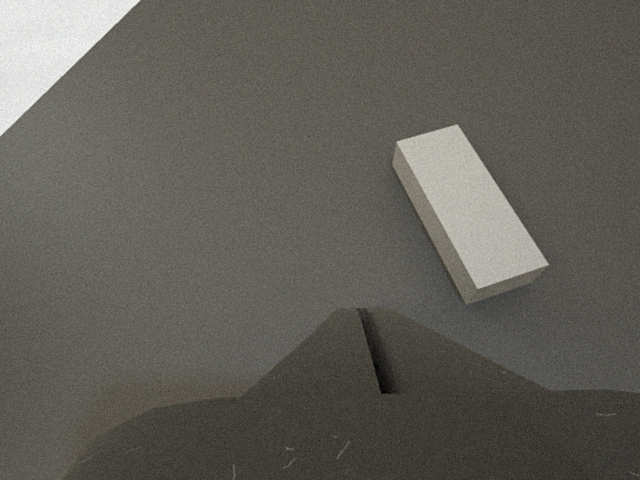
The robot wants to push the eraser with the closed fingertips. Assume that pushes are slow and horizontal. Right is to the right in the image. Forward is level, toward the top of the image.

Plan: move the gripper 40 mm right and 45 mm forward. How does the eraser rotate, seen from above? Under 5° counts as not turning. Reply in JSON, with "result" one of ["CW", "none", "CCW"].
{"result": "CCW"}

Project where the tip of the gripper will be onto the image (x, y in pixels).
(473, 198)
